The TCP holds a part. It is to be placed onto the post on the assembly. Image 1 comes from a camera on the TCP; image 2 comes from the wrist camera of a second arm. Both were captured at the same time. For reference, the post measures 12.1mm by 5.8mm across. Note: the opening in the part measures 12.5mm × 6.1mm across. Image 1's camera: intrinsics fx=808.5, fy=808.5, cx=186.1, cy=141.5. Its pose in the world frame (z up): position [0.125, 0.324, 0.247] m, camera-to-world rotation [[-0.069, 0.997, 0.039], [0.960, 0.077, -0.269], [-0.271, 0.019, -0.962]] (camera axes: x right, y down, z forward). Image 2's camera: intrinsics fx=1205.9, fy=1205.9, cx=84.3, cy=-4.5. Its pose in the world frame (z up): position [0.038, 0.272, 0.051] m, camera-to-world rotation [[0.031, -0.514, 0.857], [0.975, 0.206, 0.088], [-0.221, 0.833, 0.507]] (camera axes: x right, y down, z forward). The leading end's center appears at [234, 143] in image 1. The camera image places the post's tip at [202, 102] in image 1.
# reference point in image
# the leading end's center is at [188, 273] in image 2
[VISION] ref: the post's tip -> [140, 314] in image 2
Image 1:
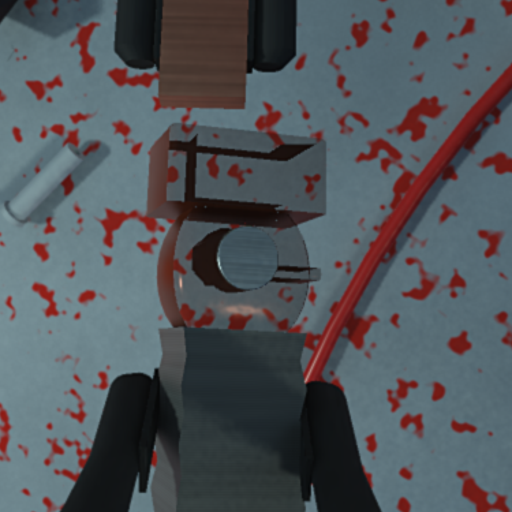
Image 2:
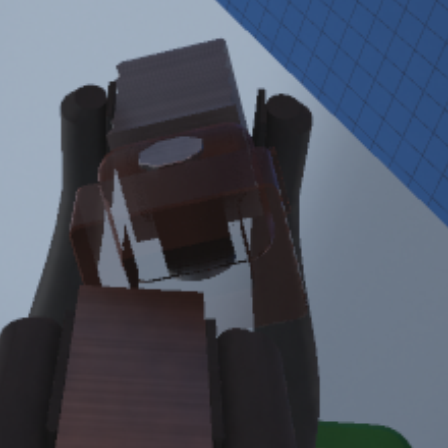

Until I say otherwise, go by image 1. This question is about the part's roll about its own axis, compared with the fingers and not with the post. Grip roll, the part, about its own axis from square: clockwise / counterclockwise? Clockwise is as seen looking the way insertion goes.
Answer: clockwise

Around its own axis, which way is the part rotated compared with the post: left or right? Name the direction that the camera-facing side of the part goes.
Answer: right

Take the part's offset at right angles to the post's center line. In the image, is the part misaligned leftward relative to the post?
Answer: No

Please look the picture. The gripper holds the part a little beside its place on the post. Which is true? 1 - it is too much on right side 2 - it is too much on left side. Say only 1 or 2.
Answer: 1

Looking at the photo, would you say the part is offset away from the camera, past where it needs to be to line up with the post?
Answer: Yes

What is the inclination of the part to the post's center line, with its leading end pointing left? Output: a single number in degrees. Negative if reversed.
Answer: 0
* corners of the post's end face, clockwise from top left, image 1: [157, 94], [245, 97], [244, 109], [161, 107]
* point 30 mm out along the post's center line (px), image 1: [193, 319]
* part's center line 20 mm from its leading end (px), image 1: [230, 286]
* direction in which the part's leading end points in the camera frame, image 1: [0.04, -0.97, 0.25]
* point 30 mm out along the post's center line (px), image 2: [145, 191]
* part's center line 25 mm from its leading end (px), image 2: [185, 177]
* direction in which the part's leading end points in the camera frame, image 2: [-0.07, 0.25, -0.97]
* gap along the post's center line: 5.4 mm
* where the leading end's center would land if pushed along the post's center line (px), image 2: [189, 299]
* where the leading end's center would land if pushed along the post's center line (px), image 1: [235, 107]

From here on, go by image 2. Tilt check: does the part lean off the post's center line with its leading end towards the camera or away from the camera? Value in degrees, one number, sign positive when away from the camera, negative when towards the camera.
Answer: 0

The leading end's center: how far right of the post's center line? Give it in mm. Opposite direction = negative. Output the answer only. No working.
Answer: +4.8
